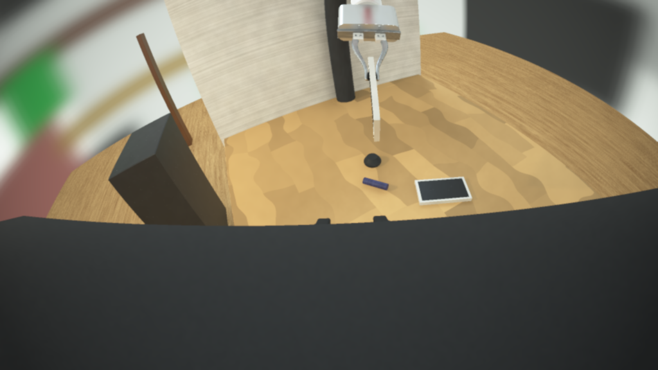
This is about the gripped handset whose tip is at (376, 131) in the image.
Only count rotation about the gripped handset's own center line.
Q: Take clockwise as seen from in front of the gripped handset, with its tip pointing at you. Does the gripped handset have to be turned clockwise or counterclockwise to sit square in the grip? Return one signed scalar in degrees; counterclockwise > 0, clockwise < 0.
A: -5.3
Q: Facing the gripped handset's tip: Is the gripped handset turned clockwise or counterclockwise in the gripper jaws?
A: Counterclockwise
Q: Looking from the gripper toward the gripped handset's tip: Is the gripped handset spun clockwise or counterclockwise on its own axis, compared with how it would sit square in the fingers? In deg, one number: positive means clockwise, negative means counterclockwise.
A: 5.3
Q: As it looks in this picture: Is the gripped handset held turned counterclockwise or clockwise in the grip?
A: Counterclockwise
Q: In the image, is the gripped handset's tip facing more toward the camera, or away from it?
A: Toward
